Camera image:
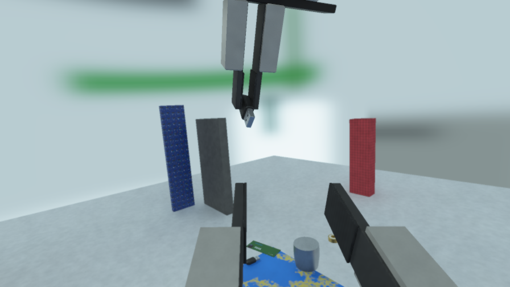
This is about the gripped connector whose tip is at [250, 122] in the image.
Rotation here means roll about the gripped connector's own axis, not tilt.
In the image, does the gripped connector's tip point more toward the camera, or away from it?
toward
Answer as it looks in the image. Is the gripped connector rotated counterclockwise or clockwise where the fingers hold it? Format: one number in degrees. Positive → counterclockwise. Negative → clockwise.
-9.1
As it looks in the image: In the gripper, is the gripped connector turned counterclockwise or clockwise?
clockwise
